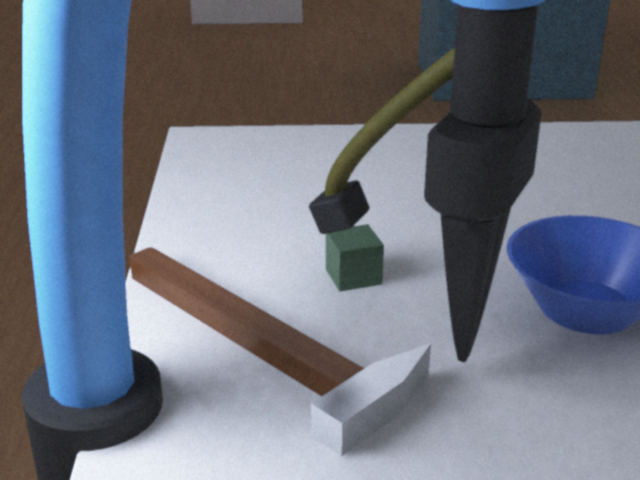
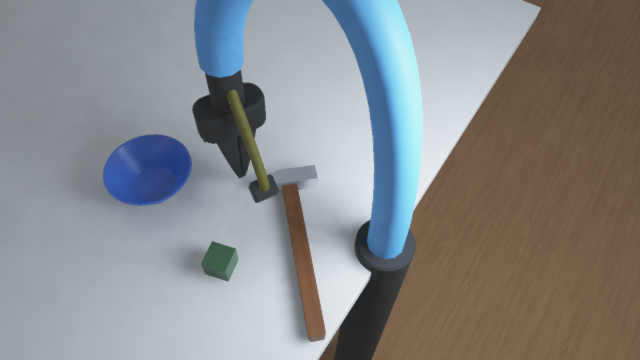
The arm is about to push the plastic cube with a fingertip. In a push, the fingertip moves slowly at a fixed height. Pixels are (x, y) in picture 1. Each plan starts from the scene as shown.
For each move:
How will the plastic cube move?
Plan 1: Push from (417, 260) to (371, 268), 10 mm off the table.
It slides, and turns clockwise by about 25° (seen from above).
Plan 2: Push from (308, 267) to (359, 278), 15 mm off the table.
It slides, and turns counterclockwise by about 40° (seen from above).
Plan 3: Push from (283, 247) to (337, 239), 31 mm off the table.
It slides, and turns clockwise by about 20° (seen from above).
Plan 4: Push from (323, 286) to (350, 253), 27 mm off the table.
It slides, and turns clockwise by about 5° (seen from above).
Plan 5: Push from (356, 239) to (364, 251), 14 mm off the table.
It slides, and turns clockwise by about 20° (seen from above).
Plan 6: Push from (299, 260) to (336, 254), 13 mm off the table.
It slides, and turns clockwise by about 30° (seen from above).
